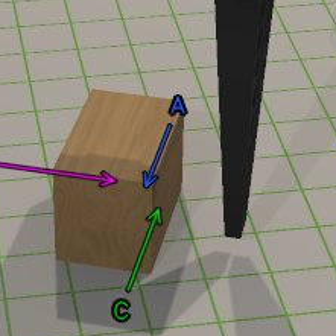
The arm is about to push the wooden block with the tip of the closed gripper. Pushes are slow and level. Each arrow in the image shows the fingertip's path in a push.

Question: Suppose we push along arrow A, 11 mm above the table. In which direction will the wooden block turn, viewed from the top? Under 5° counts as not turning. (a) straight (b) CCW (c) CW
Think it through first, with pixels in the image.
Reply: The push goes from [170, 125] to [146, 186].
In the image, it goes mostly down.
The center of mass is at [120, 179]. Projected to the push's height, it's at [120, 192].
The push's line passes right of the center of mass.
Pushing down, right of the center of mass, turns it clockwise.
Answer: c
